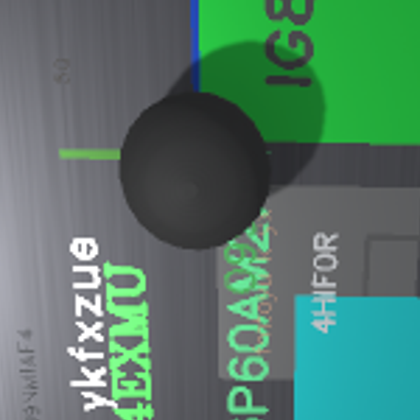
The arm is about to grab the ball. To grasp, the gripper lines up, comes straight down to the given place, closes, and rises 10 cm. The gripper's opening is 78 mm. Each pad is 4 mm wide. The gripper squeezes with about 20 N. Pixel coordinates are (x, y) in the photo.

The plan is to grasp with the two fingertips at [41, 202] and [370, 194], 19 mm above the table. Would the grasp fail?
No
